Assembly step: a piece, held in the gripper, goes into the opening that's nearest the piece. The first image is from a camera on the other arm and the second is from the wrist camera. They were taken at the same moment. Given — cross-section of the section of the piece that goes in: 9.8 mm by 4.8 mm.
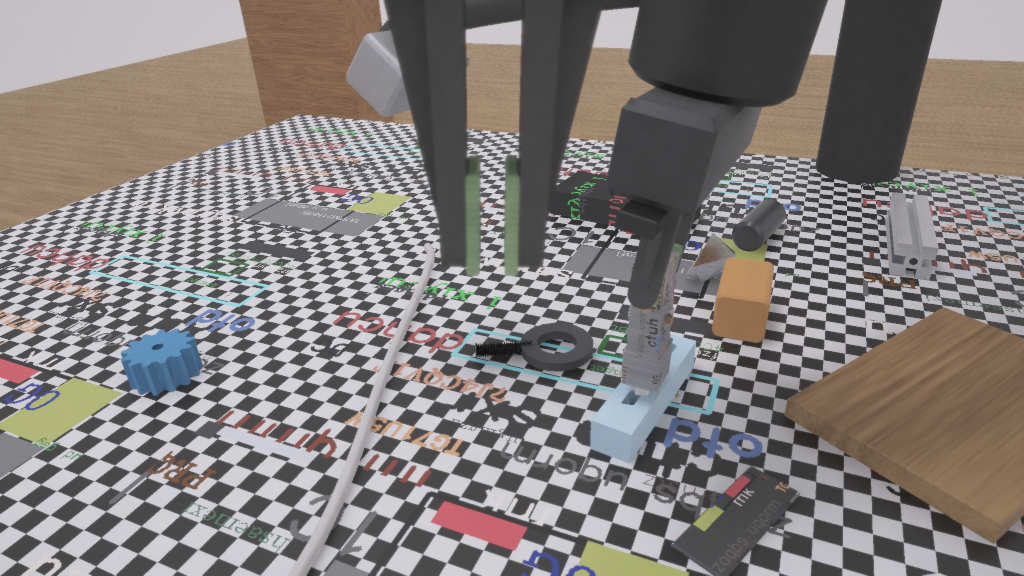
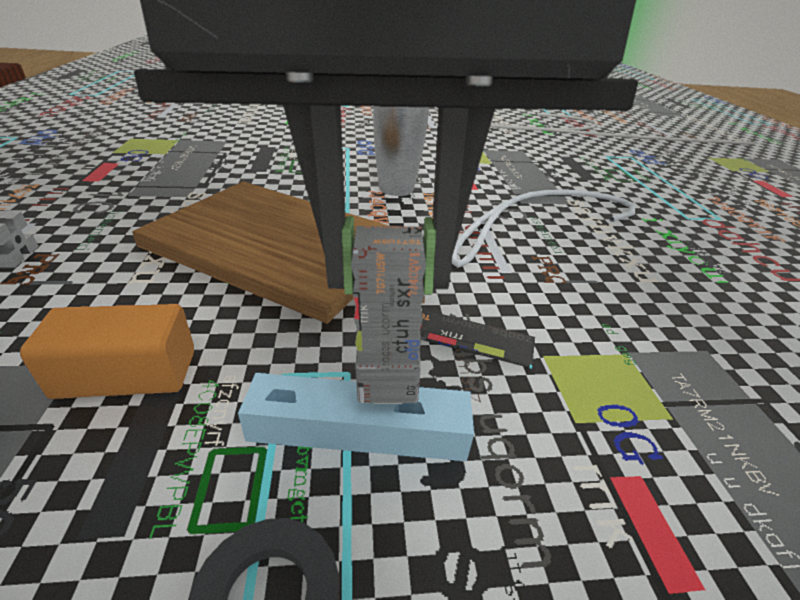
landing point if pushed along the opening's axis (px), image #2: [387, 399]
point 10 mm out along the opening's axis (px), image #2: [412, 386]
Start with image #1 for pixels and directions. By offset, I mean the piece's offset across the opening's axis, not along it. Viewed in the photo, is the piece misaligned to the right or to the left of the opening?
Right
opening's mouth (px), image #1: [631, 398]
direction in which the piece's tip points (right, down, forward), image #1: [0.02, 0.89, 0.45]
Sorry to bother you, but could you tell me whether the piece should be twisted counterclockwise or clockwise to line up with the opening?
Clockwise
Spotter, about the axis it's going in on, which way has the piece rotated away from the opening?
Counterclockwise
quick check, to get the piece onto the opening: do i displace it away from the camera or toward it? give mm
toward the camera, 5.9 mm
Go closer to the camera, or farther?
Closer.
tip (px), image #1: [644, 389]
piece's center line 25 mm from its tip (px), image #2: [388, 342]
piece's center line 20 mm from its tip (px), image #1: [647, 348]
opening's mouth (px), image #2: [409, 407]
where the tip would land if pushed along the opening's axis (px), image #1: [644, 390]
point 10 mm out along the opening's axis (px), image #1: [632, 378]
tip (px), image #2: [387, 398]
